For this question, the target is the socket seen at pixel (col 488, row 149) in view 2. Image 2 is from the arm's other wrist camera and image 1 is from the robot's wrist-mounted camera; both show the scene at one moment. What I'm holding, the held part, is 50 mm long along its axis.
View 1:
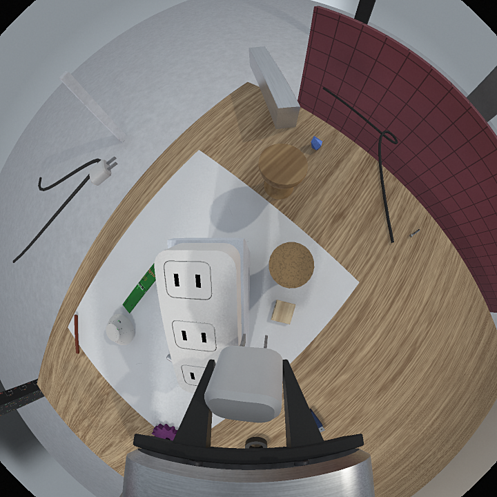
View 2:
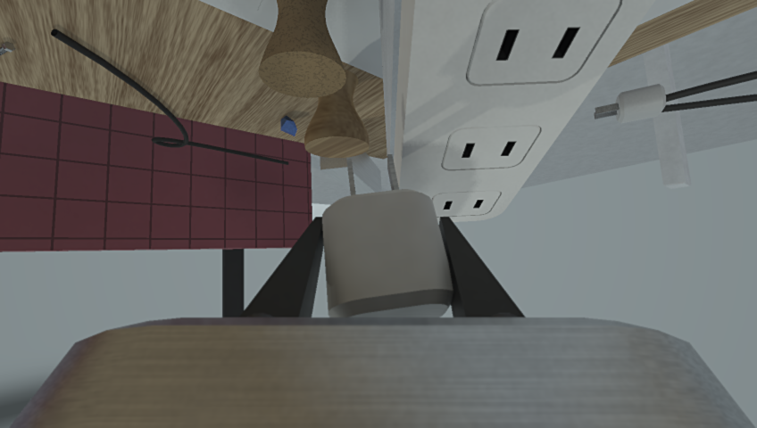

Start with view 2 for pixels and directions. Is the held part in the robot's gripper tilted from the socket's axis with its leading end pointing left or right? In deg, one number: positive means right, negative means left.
-6

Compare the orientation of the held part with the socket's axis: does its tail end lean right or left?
right

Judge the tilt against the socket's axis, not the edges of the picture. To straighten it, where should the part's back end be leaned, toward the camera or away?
It should be leaned away from the camera.

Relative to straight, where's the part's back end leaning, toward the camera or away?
It's leaning toward the camera.

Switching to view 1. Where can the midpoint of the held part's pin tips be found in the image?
(255, 338)

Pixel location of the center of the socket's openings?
(193, 336)

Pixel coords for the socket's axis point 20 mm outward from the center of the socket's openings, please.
(183, 357)

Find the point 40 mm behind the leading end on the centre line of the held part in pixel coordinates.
(244, 394)

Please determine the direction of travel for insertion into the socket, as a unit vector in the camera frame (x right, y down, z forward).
[0.05, -0.19, 0.98]

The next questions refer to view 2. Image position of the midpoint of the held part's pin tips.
(369, 162)

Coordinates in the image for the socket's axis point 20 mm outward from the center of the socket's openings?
(500, 205)

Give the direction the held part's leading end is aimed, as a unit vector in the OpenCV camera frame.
[-0.14, -0.86, 0.49]

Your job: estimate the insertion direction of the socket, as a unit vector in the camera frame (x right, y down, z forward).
[-0.05, -0.90, 0.42]

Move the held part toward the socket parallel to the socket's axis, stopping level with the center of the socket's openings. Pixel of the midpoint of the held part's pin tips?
(369, 159)

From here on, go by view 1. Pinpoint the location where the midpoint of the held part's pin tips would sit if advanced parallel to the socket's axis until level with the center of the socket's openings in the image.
(255, 337)

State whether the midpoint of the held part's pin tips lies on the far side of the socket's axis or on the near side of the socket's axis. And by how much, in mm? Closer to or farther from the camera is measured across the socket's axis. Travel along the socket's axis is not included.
near side, 12.3 mm

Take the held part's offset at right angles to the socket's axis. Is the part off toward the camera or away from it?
toward
